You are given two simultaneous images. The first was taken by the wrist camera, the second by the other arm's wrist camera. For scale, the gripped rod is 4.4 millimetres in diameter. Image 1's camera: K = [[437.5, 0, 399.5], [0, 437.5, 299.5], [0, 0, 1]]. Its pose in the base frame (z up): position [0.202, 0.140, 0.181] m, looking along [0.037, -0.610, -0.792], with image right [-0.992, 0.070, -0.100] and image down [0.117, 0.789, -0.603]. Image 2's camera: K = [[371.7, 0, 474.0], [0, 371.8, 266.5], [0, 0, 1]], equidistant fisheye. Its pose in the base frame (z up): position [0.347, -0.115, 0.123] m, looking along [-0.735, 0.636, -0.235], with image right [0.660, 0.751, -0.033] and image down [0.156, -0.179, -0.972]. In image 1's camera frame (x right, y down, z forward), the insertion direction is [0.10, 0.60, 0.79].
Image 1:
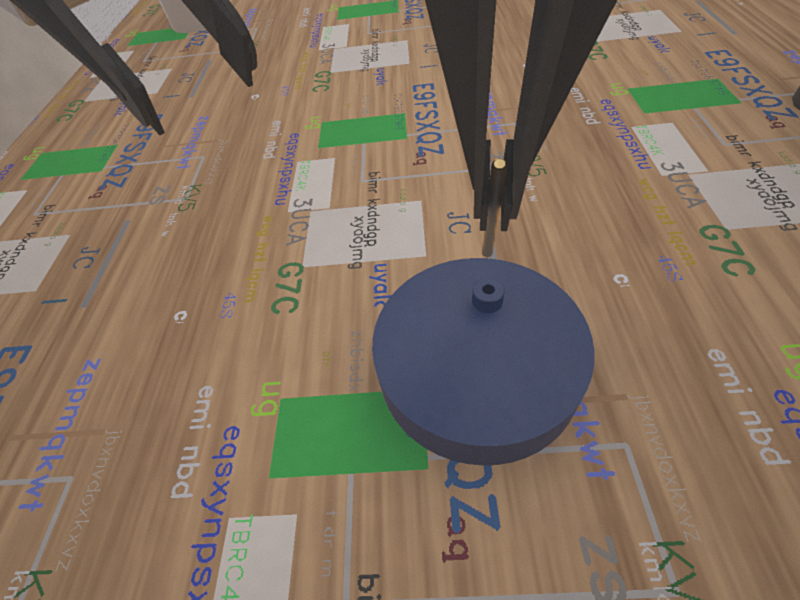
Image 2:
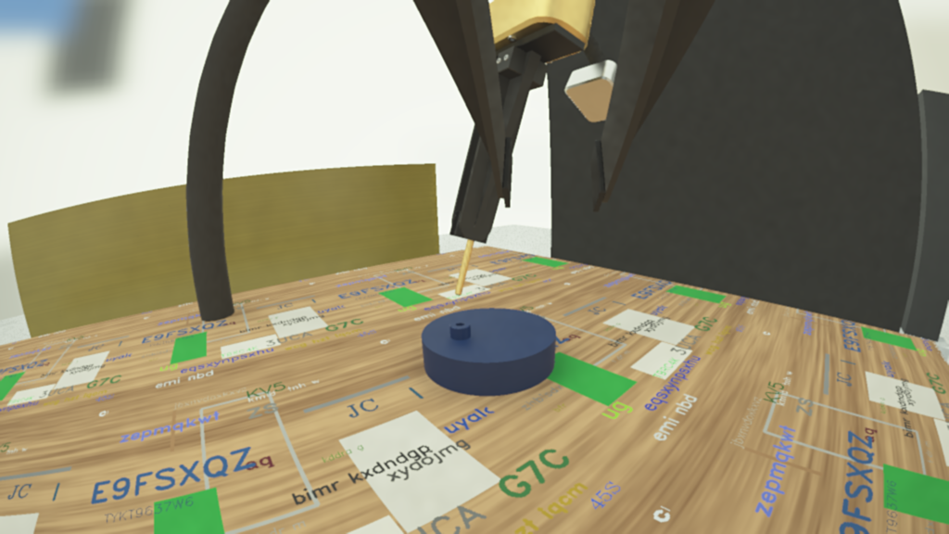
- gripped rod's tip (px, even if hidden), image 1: (487, 253)
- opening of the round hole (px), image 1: (488, 289)
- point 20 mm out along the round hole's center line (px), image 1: (491, 257)
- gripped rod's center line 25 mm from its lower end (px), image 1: (491, 221)
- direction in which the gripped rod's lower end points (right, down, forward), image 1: [0.13, 0.32, 0.94]
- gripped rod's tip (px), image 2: (457, 294)
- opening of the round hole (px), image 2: (460, 324)
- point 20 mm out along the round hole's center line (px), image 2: (458, 295)
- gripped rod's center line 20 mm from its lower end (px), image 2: (465, 264)
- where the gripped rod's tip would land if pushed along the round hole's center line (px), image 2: (459, 325)
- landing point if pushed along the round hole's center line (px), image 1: (484, 286)

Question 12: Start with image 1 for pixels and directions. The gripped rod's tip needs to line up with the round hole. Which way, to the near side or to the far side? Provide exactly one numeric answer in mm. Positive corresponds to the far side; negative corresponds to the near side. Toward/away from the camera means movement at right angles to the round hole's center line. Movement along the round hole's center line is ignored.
-1.3

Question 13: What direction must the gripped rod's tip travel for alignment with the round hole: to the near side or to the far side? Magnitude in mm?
1.3 mm to the near side

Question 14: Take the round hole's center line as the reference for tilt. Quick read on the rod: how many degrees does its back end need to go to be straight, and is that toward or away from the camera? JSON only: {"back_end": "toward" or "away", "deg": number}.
{"back_end": "away", "deg": 18}

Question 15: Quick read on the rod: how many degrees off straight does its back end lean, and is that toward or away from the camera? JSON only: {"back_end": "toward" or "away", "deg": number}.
{"back_end": "toward", "deg": 18}

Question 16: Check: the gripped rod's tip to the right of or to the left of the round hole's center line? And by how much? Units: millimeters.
1.9 mm left

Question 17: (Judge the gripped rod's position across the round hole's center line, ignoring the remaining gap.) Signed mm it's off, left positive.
1.9 mm

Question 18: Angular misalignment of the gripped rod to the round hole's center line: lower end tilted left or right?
left

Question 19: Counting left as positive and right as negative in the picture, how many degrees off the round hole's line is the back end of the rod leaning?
-2°

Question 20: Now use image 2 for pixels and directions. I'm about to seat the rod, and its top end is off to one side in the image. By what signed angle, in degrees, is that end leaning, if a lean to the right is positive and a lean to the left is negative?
16°
